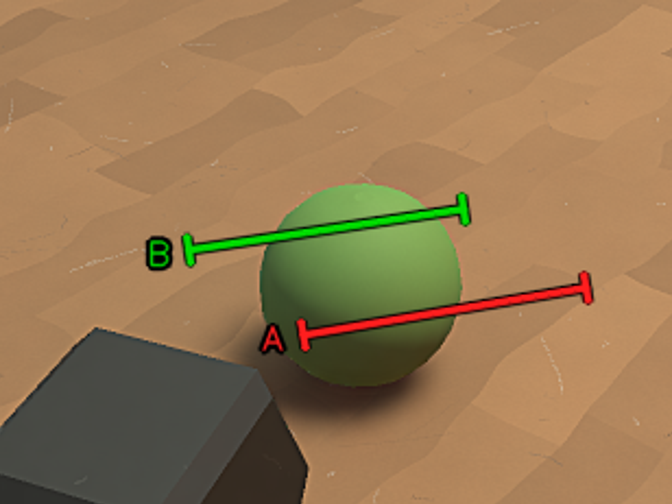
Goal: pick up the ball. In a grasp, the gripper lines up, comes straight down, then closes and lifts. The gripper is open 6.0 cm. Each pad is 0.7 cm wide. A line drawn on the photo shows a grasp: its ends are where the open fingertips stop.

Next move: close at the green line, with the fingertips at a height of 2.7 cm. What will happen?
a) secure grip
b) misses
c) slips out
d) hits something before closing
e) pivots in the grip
c
